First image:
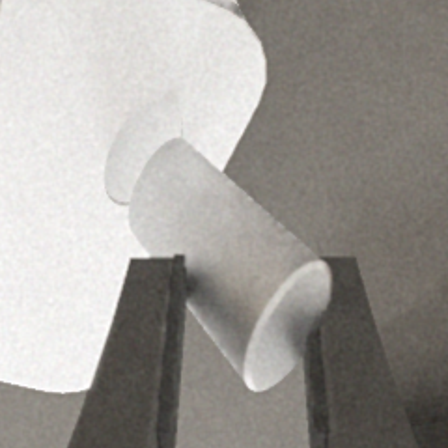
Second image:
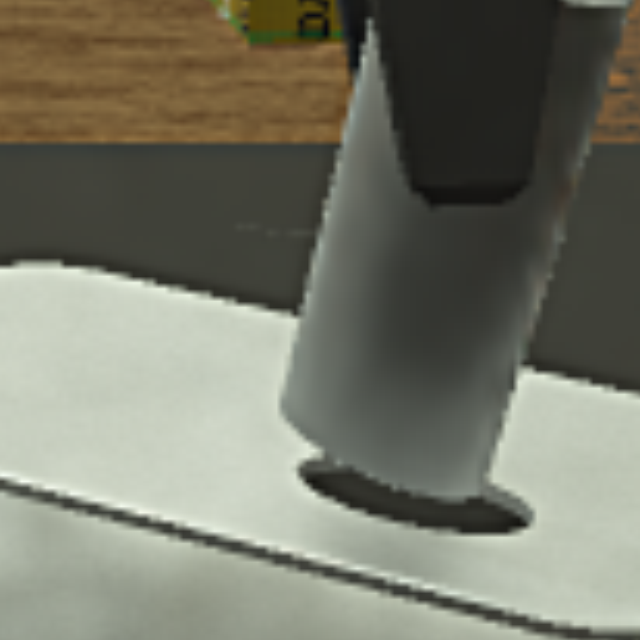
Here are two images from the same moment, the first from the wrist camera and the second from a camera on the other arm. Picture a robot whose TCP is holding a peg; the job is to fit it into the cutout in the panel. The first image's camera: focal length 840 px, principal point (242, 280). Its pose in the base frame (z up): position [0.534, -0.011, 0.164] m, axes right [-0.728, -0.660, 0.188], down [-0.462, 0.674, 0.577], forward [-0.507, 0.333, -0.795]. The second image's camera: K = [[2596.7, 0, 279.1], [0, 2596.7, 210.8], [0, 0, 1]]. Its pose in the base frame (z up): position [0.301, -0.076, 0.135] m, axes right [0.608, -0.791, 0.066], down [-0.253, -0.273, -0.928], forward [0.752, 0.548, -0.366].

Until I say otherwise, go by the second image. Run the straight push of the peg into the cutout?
Not yet. Swing the peg's back end 8° left and 13° away from the camera, pivoting on its leading end. Turn it 2° counterclockwise, as seen from its back end. Shift the peg 3.5 mm right and 2.7 mm away from the camera. Then push it straight in.

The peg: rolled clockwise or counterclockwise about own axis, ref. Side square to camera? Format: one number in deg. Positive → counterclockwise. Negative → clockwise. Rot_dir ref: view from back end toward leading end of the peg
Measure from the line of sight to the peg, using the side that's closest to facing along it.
-15

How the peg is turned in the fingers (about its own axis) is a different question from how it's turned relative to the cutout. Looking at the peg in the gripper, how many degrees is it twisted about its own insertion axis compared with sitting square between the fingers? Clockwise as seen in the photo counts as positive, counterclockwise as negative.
28°

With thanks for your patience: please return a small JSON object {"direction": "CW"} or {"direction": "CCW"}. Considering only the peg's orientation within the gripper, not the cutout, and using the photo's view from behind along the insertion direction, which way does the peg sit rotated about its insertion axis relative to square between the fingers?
{"direction": "CW"}
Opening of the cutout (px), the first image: (142, 155)
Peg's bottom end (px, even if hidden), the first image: (158, 187)
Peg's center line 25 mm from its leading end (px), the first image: (211, 245)
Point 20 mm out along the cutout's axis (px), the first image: (154, 211)
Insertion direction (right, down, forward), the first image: [-0.19, -0.58, 0.79]
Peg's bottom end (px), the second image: (379, 449)
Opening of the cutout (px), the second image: (414, 493)
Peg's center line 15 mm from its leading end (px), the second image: (415, 317)
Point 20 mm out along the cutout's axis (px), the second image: (434, 291)
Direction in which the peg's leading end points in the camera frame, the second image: [-0.18, 0.81, 0.56]
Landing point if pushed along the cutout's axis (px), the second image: (374, 503)
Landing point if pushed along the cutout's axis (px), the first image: (155, 173)
